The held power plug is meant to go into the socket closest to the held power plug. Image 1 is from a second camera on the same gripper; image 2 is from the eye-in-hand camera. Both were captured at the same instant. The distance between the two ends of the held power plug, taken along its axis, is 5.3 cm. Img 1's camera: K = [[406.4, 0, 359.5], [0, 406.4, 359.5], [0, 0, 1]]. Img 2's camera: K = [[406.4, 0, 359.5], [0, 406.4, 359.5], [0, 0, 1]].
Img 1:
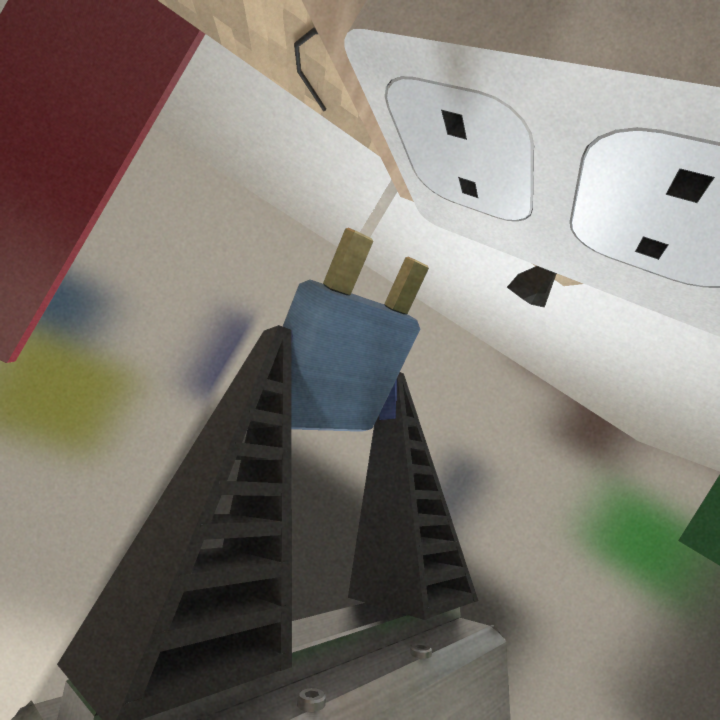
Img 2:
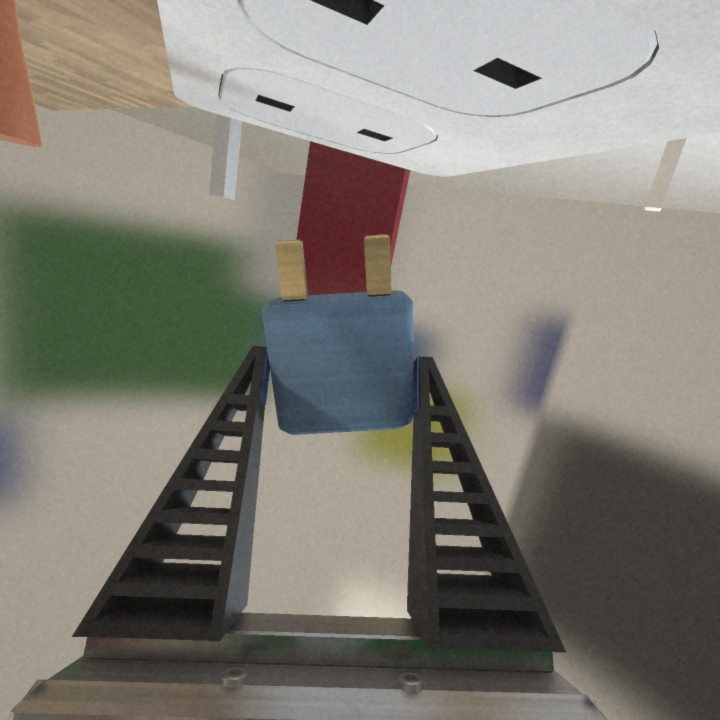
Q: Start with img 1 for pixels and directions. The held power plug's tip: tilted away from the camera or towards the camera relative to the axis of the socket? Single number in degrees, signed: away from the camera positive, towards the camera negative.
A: -13
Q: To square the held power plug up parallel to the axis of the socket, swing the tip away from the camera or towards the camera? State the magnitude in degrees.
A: 13 degrees away
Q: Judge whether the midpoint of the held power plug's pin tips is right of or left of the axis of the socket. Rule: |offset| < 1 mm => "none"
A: left
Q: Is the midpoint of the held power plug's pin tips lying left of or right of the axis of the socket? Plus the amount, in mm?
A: 3.8 mm left
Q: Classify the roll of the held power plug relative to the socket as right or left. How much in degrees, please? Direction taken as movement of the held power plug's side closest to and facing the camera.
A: 20 degrees left
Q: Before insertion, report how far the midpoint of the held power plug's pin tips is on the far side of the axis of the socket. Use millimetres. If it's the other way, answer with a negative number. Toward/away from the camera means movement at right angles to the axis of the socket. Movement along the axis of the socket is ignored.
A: 11.0
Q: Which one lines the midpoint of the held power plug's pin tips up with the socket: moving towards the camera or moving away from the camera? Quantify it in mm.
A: 11.0 mm towards
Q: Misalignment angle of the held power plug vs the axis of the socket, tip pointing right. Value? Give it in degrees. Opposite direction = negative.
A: -7
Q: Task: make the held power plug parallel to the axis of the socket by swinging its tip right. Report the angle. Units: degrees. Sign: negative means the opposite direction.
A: 7
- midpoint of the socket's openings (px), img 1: x=462, y=159
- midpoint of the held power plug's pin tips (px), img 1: x=391, y=247
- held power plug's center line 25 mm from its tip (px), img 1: x=352, y=335
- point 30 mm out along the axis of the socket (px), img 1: x=394, y=272
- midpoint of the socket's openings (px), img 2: x=327, y=120
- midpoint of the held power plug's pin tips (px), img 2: x=332, y=237
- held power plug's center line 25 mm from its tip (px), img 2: x=339, y=333
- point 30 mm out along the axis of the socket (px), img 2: x=306, y=264
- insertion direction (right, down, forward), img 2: [0.18, -0.95, -0.26]
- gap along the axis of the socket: 22.9 mm
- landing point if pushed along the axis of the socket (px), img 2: x=348, y=137
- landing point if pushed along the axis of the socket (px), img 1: x=437, y=170
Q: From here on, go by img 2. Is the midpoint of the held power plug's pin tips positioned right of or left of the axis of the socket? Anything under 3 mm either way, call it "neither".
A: right
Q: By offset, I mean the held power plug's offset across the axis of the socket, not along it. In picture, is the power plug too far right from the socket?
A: Yes
